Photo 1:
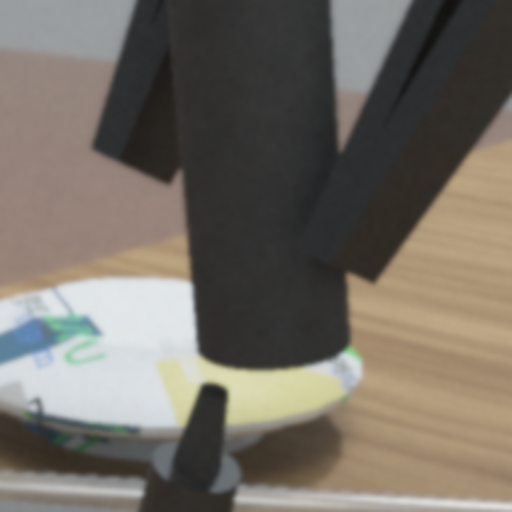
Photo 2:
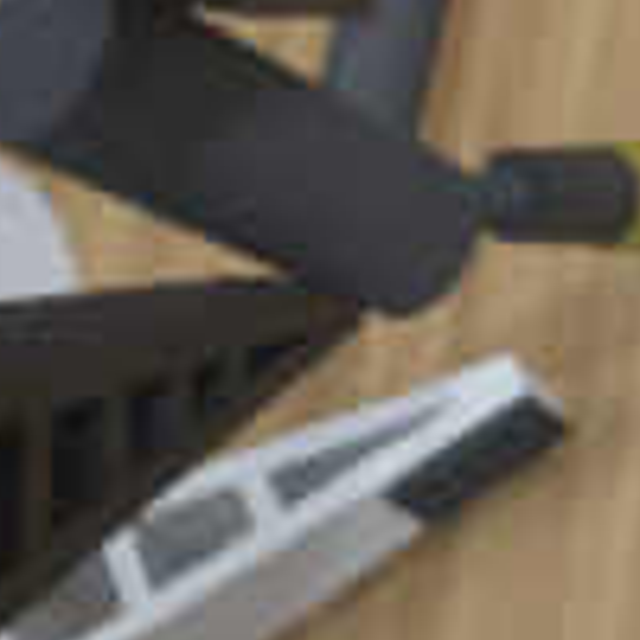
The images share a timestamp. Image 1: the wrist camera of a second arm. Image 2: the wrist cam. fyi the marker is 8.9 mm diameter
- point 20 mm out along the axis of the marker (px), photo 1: [264, 182]
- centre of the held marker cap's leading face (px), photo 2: [416, 238]
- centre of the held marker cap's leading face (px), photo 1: [273, 348]
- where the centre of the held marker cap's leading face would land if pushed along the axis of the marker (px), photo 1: [260, 398]
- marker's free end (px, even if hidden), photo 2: [442, 194]
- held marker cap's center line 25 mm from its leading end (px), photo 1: [251, 55]
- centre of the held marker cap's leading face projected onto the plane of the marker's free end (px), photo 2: [462, 237]
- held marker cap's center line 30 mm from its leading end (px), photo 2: [106, 81]
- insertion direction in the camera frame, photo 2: [0.56, 0.02, 0.83]
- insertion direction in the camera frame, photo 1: [-0.12, 0.88, 0.46]
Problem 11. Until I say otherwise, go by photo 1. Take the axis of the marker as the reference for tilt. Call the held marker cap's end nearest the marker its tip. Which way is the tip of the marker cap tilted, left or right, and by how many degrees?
Right, 17.2 degrees
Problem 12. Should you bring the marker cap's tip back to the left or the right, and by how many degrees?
The left, 17.2°
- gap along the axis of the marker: 5.1 mm
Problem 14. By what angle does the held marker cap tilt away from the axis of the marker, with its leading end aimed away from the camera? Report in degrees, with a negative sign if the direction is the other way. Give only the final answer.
-10.0
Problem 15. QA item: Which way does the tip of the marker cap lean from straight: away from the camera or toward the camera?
The tip leans 10.0° toward the camera.
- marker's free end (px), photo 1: [214, 389]
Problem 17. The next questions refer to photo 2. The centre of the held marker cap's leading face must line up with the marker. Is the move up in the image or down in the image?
up
